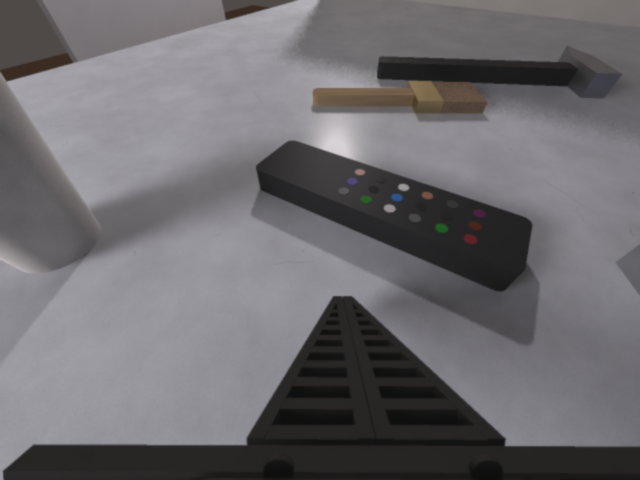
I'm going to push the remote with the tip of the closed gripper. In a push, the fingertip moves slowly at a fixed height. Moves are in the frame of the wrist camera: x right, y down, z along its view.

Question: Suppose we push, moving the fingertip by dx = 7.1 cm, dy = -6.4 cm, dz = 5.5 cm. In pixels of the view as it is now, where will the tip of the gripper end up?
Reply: (440, 193)

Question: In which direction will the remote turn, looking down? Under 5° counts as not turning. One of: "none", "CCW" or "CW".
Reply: CCW

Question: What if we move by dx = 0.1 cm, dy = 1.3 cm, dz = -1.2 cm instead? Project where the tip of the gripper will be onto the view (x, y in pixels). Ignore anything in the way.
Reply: (345, 345)
